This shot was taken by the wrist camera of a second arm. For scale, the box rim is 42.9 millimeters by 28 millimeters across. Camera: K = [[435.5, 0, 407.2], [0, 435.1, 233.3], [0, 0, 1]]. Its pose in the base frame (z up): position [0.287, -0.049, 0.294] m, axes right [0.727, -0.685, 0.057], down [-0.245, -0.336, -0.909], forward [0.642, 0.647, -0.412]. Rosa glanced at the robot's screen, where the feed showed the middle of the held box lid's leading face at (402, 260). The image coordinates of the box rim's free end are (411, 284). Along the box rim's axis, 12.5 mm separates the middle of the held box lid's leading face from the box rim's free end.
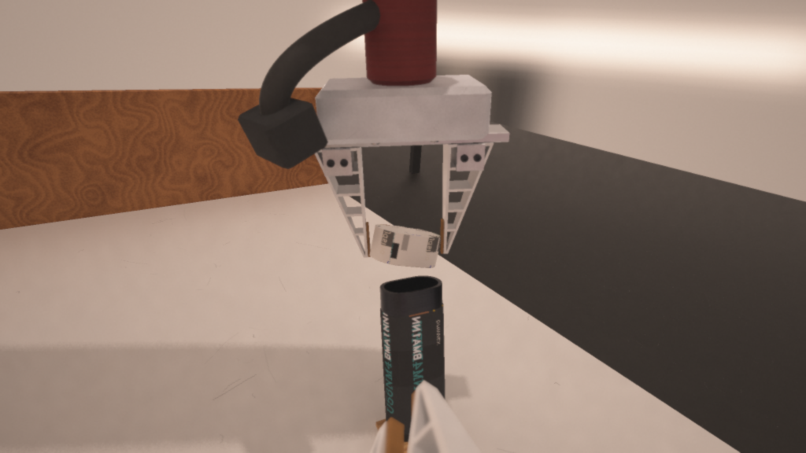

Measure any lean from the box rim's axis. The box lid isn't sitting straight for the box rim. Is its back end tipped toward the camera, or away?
Away

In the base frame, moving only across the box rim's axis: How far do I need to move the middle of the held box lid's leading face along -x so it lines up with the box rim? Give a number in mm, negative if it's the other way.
6

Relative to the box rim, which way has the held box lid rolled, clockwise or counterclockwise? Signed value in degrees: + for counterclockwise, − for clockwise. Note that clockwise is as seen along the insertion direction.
2

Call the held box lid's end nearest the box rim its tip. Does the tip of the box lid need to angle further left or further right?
Further right

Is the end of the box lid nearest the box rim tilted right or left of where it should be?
left

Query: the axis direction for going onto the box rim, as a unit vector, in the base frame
[-0.07, -0.20, -0.98]

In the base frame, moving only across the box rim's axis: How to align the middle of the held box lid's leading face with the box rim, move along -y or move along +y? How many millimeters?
14 mm -y

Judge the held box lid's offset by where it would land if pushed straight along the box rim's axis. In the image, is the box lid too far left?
Yes

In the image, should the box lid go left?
No

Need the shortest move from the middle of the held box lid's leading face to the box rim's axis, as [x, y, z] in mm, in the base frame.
[-6.2, -14.2, 3.4]

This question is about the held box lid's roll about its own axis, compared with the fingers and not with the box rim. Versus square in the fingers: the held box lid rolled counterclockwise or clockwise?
counterclockwise

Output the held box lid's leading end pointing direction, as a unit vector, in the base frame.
[-0.29, -0.10, -0.95]

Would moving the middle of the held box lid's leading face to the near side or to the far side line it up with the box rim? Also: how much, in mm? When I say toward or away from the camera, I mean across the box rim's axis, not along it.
15 mm to the near side

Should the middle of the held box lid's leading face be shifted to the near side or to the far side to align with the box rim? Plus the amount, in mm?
15 mm to the near side

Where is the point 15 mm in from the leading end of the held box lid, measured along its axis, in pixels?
(406, 239)

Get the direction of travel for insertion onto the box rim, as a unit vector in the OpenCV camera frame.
[0.04, 0.97, 0.23]

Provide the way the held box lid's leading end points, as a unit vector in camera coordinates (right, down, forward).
[-0.20, 0.97, 0.14]

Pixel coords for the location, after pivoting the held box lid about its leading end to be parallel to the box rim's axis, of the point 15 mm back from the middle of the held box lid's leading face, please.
(401, 239)

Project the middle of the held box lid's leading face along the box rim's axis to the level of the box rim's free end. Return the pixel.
(403, 277)
